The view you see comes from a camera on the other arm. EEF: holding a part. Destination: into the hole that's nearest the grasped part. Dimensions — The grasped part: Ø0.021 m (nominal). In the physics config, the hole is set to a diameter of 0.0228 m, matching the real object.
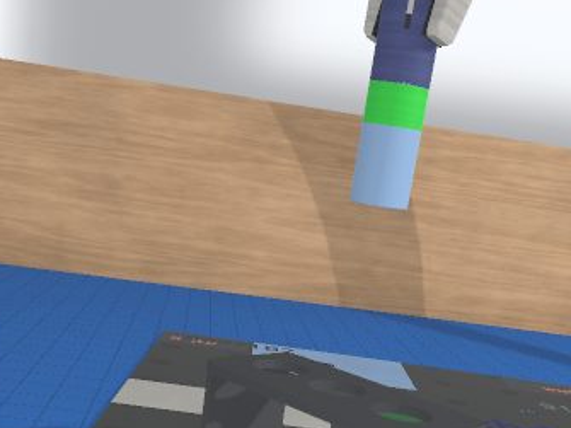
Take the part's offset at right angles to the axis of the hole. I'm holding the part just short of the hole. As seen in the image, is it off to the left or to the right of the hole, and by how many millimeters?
To the right, 4 mm
